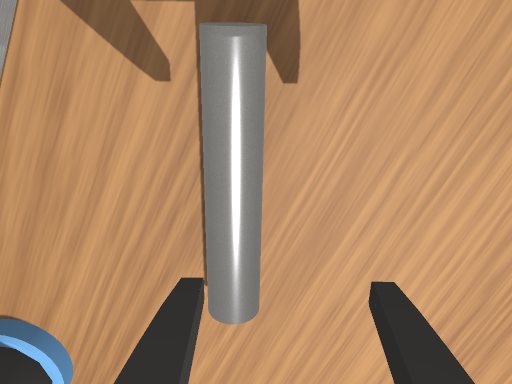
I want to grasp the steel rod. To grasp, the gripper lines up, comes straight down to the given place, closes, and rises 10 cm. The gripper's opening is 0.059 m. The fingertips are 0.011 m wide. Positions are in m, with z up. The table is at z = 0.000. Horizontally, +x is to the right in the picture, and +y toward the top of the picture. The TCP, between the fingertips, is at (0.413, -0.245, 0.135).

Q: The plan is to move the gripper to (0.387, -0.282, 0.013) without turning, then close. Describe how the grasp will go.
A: It swings in the fingers, since they grip too far from its center of mass.
